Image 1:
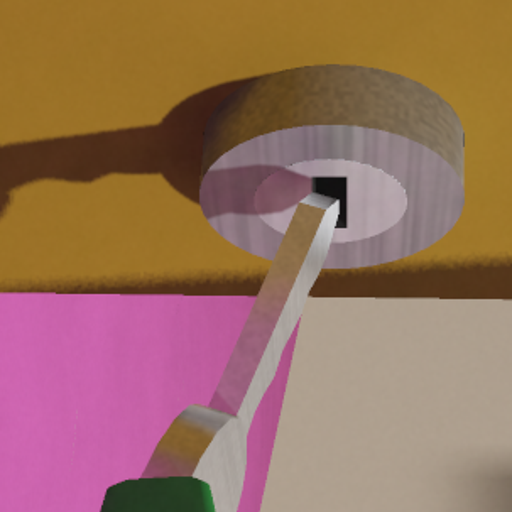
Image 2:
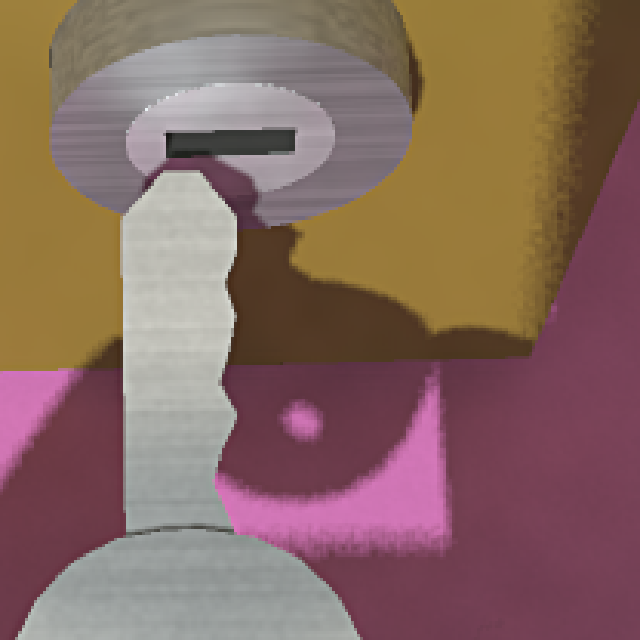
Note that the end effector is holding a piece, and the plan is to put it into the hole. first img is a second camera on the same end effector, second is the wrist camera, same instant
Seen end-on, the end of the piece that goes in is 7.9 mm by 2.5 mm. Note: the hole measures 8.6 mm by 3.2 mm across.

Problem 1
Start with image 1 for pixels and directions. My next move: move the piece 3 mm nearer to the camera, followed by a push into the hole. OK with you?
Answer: Not yet. That move goes the wrong way. Tilt the piece's back end 18° to the right, pivoting on its tip. Move the piece 3 mm further from the camera. Then guide it straight in.
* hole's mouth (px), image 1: (330, 202)
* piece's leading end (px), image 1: (325, 203)
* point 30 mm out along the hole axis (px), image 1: (317, 511)
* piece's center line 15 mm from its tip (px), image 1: (263, 344)
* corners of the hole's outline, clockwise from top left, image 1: (311, 176), (347, 176), (347, 227), (313, 227)
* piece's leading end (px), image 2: (181, 175)
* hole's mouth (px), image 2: (230, 142)
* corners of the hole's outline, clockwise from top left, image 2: (165, 131), (296, 127), (294, 152), (166, 157)
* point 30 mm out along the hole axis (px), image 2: (245, 577)
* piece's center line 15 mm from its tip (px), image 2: (184, 403)
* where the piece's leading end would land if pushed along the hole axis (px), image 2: (180, 146)
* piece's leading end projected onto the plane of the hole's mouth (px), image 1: (326, 182)
